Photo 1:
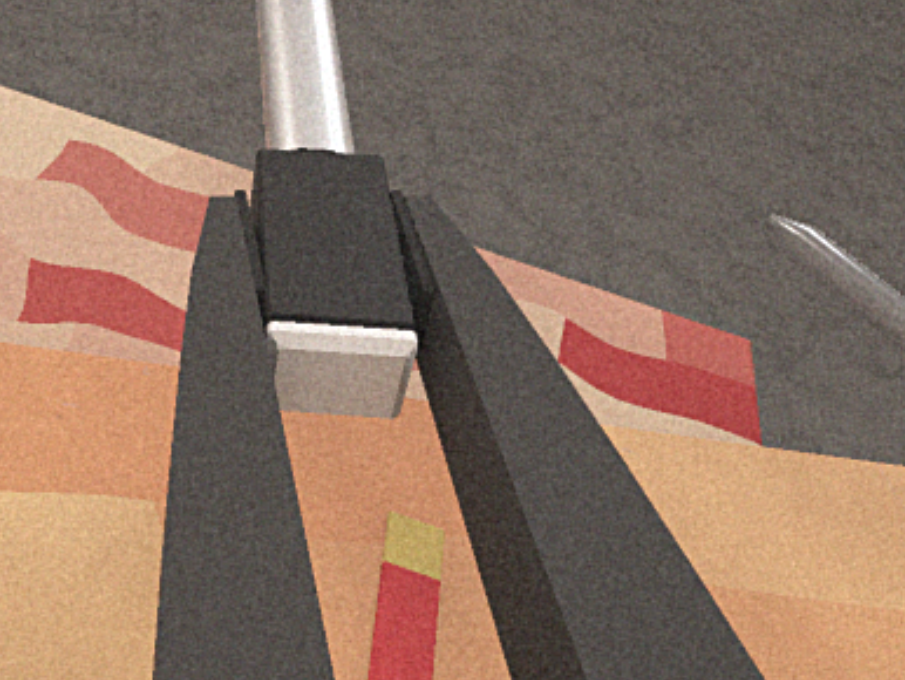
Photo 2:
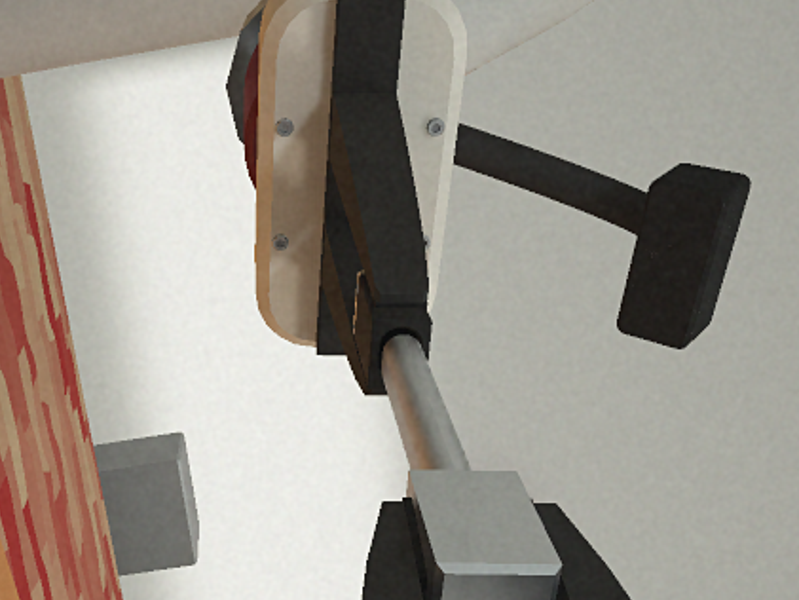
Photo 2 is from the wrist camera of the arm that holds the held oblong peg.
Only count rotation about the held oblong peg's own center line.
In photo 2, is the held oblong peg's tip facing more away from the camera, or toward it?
Away
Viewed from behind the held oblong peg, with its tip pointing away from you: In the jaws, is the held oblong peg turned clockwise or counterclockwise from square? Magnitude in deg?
0 deg
